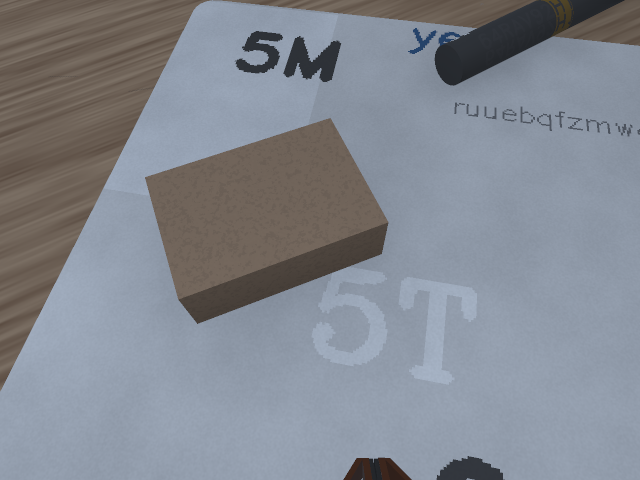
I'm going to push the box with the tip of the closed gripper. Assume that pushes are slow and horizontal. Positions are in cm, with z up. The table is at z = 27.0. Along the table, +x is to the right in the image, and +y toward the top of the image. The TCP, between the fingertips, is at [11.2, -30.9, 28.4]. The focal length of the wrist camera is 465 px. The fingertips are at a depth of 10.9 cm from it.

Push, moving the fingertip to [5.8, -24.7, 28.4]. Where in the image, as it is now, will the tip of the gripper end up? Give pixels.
[183, 238]

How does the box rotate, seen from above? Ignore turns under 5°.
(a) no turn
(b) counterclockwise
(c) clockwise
c
